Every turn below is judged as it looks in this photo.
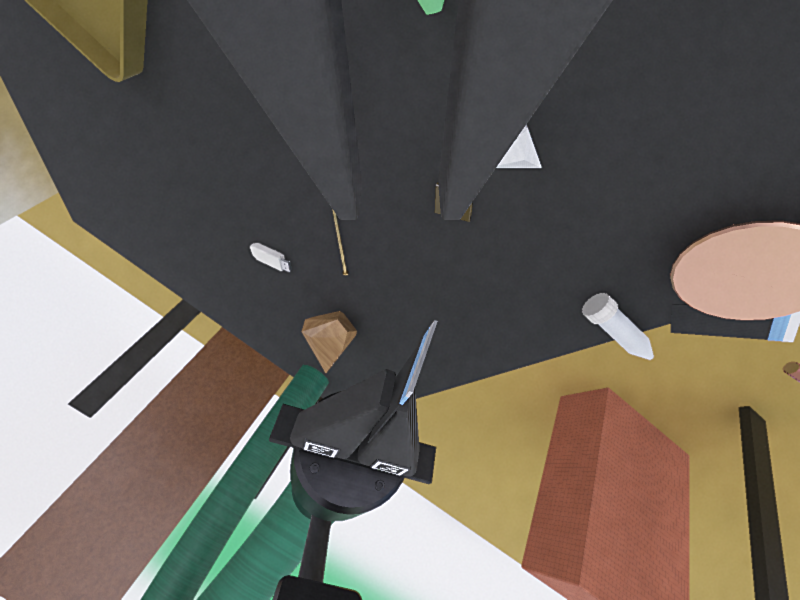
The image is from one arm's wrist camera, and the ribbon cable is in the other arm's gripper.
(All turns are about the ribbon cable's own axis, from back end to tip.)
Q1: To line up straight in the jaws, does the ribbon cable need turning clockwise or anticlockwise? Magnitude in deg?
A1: anticlockwise, 9 degrees
